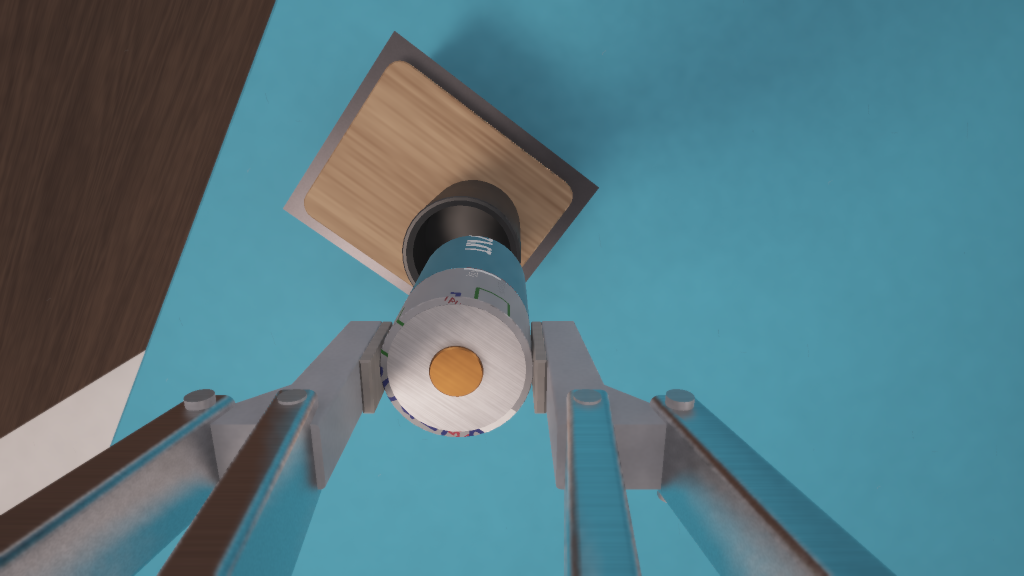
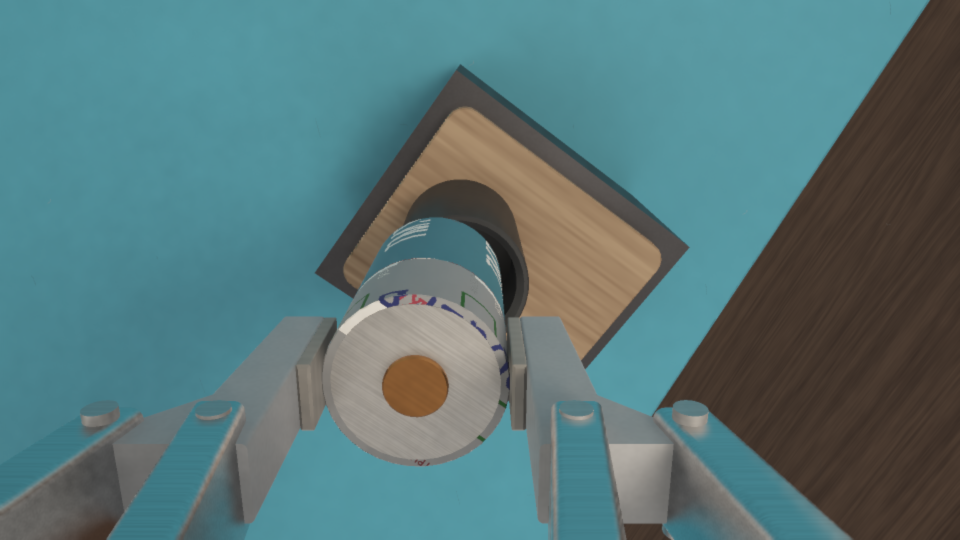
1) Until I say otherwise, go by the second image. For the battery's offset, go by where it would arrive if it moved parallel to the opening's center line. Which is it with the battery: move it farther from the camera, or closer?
Move it farther from the camera, 6.0 mm.

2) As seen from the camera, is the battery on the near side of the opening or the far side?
near

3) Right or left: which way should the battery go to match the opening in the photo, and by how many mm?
Right, 5.7 mm

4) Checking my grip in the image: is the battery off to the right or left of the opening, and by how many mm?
Left, 5.7 mm
